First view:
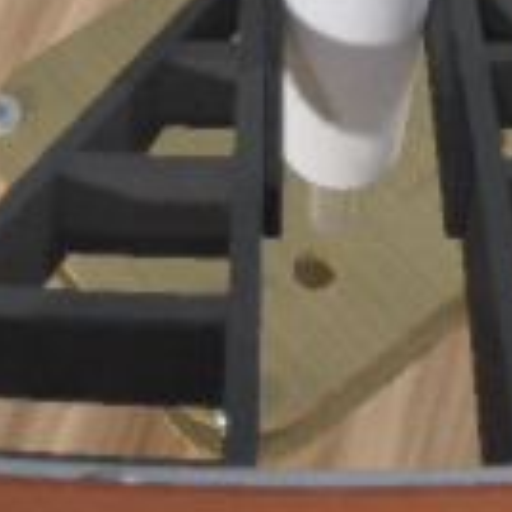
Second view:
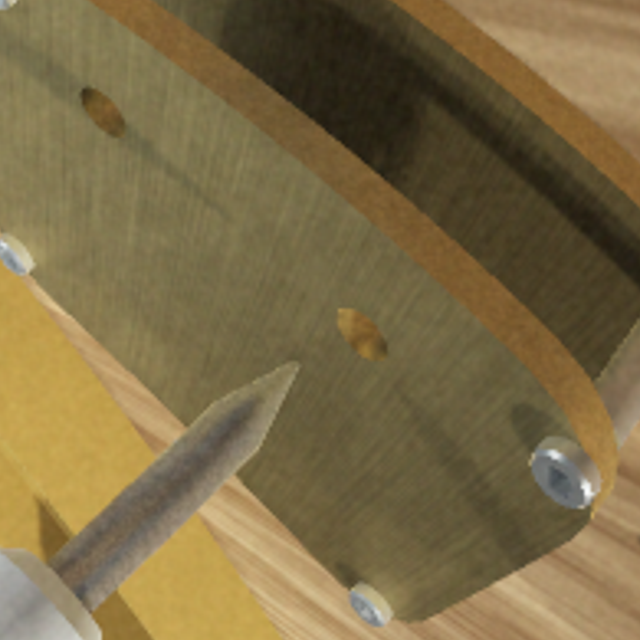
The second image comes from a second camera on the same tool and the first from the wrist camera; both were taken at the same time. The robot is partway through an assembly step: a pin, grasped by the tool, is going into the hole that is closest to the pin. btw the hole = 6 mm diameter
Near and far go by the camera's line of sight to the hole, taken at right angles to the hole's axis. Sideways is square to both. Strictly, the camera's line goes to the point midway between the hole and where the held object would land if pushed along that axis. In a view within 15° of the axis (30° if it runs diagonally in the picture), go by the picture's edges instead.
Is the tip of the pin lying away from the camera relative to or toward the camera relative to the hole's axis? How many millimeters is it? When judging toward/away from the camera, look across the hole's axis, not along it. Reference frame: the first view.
away, 2.1 mm
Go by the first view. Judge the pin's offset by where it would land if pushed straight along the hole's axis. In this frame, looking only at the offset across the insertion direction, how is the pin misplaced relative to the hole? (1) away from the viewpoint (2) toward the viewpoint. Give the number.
1
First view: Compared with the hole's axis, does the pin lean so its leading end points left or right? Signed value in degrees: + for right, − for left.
0
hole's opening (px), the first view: (314, 269)
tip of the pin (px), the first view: (329, 239)
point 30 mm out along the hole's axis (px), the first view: (323, 177)
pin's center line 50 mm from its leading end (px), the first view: (350, 49)
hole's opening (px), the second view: (361, 335)
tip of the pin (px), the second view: (296, 363)
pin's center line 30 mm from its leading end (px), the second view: (53, 601)
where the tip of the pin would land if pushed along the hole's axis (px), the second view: (340, 317)
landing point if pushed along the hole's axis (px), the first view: (327, 256)
